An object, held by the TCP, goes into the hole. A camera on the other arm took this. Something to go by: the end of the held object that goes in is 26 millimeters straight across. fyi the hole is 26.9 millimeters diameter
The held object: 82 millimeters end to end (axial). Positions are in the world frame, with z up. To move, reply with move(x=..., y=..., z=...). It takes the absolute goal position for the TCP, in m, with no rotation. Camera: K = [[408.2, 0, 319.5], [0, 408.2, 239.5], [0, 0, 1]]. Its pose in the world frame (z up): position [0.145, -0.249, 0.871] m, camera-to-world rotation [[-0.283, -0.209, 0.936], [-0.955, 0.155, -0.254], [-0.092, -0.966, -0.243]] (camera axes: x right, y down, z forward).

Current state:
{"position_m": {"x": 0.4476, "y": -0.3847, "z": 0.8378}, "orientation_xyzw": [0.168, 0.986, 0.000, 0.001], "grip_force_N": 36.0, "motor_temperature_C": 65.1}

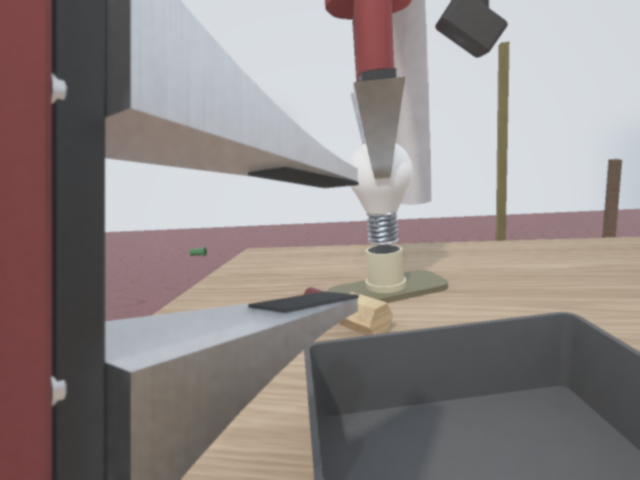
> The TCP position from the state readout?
{"x": 0.4476, "y": -0.3847, "z": 0.8378}
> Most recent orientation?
[0.168, 0.986, 0.000, 0.001]
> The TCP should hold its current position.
move(x=0.4476, y=-0.3847, z=0.8378)
